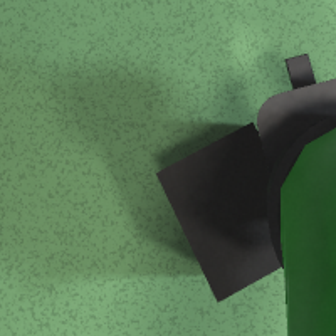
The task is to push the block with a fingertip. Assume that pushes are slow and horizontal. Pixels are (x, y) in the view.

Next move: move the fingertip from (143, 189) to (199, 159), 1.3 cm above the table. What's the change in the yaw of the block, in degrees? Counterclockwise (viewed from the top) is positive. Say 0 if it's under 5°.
-24
